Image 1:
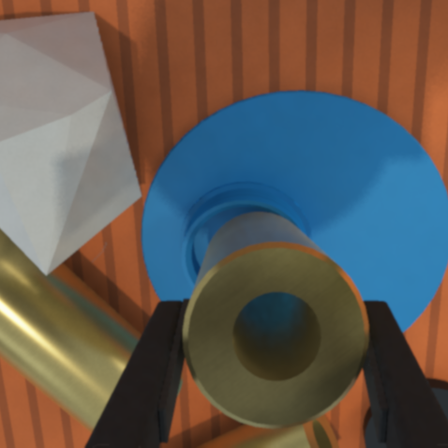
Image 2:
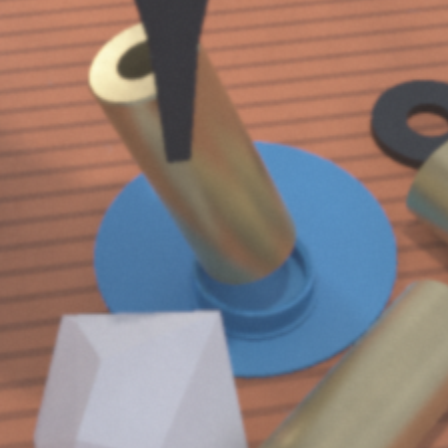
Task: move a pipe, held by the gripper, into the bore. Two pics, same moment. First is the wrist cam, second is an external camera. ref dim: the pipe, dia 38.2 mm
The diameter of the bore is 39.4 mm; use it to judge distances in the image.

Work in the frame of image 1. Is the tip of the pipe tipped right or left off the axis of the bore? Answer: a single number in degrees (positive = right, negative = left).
-2

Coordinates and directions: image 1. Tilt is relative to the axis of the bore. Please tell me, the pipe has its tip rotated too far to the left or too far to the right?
Too far to the left.

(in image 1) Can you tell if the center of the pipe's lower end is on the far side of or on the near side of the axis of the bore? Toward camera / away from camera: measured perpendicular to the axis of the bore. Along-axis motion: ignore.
near side

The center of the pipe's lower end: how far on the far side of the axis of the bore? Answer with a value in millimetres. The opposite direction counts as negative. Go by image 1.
-1.8

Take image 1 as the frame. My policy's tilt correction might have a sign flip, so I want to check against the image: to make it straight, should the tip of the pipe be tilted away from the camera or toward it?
The tip should be tilted toward the camera.

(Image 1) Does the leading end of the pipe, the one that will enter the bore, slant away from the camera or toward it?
away
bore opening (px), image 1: (245, 259)
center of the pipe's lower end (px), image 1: (258, 266)
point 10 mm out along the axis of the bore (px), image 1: (243, 272)
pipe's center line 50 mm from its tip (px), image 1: (265, 293)
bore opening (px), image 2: (253, 266)
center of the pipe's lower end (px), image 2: (247, 242)
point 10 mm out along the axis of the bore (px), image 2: (254, 249)
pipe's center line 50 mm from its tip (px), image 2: (197, 155)
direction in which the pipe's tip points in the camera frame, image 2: [0.34, 0.61, 0.72]
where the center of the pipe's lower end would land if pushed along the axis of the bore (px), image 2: (247, 256)
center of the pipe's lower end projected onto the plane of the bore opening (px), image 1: (259, 255)

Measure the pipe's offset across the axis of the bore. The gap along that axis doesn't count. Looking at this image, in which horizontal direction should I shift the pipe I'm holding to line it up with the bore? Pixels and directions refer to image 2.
To the right.

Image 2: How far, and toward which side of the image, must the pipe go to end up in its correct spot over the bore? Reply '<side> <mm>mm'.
right 2.4mm

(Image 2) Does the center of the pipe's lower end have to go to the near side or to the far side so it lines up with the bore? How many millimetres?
near side, 4.8 mm

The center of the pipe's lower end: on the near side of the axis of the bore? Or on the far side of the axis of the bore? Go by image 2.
far side
